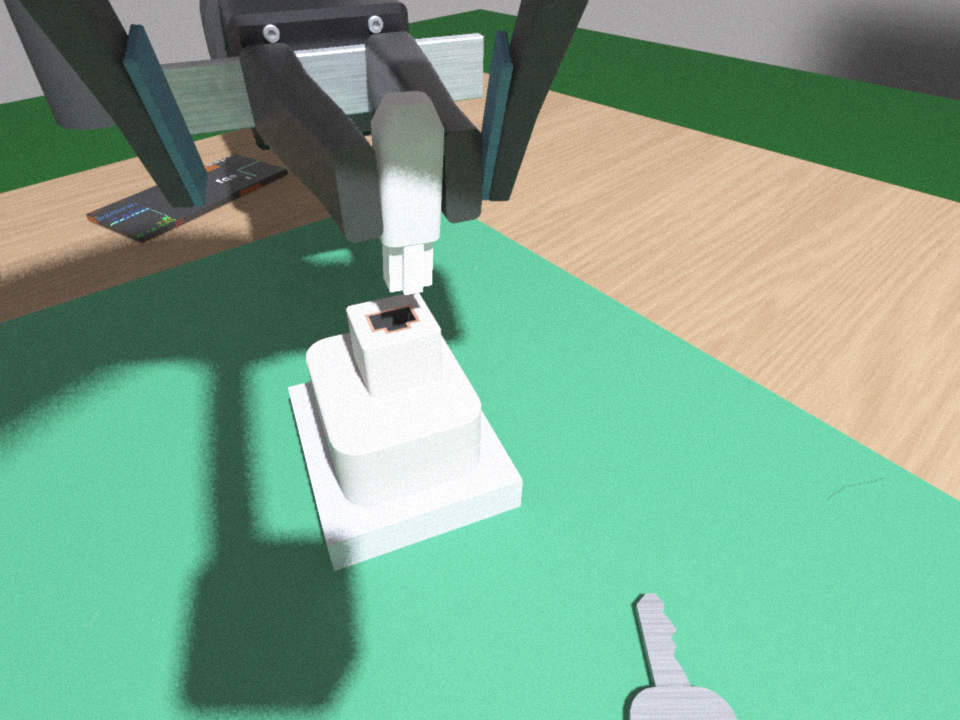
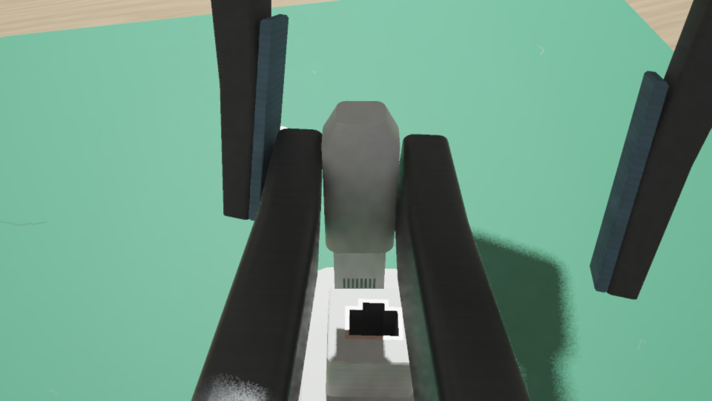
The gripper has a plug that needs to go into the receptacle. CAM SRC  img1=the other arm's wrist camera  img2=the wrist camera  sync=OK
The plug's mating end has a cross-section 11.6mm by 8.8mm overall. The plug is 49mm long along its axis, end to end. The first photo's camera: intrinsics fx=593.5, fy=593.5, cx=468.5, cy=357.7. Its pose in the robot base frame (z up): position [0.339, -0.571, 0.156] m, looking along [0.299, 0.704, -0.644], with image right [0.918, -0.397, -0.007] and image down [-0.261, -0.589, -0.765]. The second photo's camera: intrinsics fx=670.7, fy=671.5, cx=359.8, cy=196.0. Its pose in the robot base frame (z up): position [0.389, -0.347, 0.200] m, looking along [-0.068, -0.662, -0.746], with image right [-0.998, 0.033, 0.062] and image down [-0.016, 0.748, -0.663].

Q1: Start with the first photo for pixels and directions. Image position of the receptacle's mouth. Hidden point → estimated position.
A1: (392, 318)
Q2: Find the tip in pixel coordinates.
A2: (407, 282)
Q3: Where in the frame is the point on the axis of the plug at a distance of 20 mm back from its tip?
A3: (407, 216)
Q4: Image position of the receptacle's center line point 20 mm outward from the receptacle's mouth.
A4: (385, 257)
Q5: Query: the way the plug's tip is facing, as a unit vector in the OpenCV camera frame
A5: [-0.07, 0.73, 0.68]
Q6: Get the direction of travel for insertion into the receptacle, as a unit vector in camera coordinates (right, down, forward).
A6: [0.01, 0.76, 0.64]
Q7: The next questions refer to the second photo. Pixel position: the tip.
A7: (359, 278)
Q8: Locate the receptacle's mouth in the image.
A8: (373, 322)
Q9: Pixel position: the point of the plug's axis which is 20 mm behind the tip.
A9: (359, 219)
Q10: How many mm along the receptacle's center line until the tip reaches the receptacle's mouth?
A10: 13.5 mm
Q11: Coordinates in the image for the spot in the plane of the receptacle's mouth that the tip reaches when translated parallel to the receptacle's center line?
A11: (355, 308)
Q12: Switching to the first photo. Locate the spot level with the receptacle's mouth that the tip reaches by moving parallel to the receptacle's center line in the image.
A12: (411, 322)
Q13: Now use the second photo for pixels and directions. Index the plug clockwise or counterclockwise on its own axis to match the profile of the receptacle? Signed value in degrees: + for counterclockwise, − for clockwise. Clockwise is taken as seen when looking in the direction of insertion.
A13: 0
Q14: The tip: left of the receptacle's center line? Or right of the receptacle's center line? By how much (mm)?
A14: Left, 4.9 mm
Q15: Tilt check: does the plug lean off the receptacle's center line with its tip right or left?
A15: Right
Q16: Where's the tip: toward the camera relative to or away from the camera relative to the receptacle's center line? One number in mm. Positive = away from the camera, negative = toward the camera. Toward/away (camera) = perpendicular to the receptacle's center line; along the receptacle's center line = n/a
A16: 3.3
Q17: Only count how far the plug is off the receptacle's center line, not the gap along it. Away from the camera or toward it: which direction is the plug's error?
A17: Away from the camera.
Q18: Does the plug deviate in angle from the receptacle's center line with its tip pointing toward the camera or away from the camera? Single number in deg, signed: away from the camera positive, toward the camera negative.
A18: -4
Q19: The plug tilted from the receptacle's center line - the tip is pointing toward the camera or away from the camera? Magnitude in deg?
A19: Toward, 4 deg
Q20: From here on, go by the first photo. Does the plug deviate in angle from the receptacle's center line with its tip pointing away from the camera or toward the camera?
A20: Away
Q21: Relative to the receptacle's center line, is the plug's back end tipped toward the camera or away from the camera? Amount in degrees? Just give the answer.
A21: Toward, 4 deg
